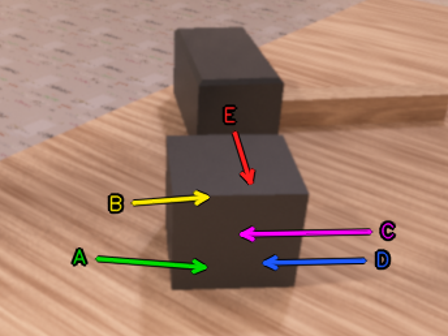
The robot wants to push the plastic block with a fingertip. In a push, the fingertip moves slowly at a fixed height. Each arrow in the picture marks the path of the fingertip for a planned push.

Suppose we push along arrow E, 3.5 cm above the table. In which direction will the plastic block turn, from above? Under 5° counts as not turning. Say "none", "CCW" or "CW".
CW

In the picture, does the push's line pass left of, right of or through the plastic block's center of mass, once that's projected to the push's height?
Right of it

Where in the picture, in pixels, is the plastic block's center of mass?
[229, 209]

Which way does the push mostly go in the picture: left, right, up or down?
down

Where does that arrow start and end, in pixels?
From [234, 133] to [250, 182]
